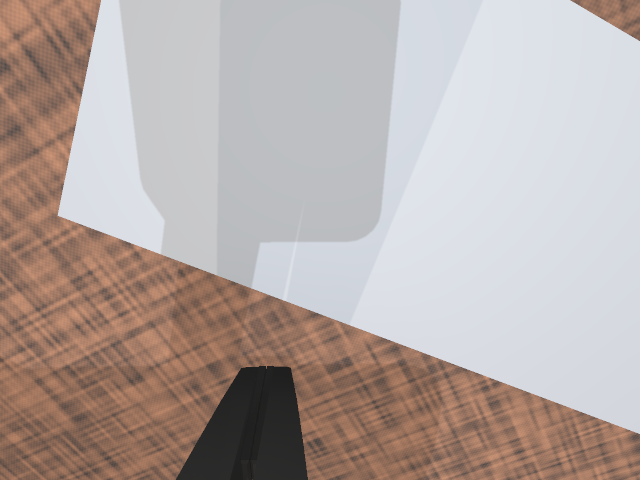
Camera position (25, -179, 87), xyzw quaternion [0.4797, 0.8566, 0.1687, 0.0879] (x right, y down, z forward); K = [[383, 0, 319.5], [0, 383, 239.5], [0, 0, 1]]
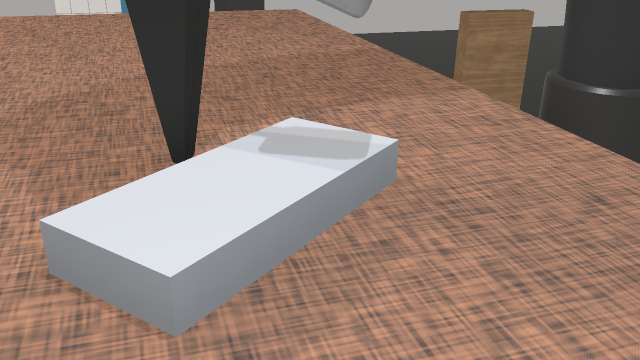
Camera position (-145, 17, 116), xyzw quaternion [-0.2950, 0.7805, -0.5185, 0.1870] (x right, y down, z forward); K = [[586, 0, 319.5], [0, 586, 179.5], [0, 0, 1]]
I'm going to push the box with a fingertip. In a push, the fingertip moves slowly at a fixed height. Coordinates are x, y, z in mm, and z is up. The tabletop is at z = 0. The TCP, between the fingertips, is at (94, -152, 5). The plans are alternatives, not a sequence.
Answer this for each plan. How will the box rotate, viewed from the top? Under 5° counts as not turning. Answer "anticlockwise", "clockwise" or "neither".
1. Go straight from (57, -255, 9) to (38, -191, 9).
neither
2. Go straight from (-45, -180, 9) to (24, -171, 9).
anticlockwise
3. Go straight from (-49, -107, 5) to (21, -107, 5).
clockwise
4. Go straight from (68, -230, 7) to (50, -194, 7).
neither
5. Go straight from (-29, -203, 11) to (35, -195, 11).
anticlockwise
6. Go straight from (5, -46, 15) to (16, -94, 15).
neither
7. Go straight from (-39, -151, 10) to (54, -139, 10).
anticlockwise
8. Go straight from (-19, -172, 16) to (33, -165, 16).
anticlockwise
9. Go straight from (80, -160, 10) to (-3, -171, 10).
clockwise
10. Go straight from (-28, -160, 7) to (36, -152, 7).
anticlockwise
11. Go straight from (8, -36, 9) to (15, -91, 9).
neither
